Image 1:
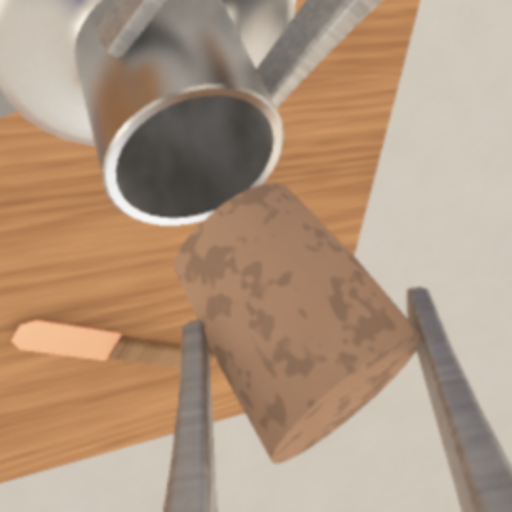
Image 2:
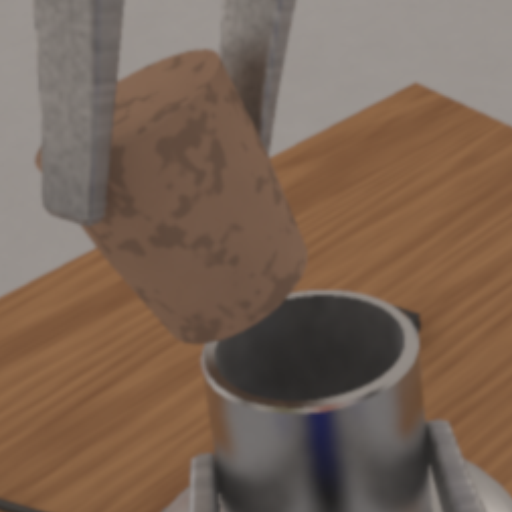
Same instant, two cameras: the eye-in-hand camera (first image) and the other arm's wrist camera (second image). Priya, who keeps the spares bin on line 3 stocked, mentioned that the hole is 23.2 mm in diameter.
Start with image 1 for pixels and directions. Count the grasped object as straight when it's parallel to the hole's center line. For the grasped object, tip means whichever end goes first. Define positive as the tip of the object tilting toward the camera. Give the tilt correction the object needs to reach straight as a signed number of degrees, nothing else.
-17
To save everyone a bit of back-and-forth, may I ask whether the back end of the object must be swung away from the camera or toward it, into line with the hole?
Toward
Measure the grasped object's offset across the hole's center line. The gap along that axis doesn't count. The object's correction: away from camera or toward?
Toward the camera.
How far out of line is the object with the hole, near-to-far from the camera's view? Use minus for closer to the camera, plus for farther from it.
+8.2 mm
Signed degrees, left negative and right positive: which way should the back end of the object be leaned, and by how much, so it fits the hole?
-14°
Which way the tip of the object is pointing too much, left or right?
It points too much to the left.
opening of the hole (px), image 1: (196, 159)
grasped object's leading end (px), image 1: (233, 229)
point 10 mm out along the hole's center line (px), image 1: (215, 211)
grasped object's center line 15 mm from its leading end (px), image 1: (295, 319)
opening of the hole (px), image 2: (309, 343)
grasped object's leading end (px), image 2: (237, 286)
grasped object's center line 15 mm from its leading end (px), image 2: (177, 188)
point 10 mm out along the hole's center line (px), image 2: (300, 268)
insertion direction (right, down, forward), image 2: [0.11, 0.96, 0.25]
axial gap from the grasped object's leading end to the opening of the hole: 7.3 mm
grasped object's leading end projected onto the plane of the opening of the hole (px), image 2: (244, 339)
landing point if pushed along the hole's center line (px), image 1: (219, 191)
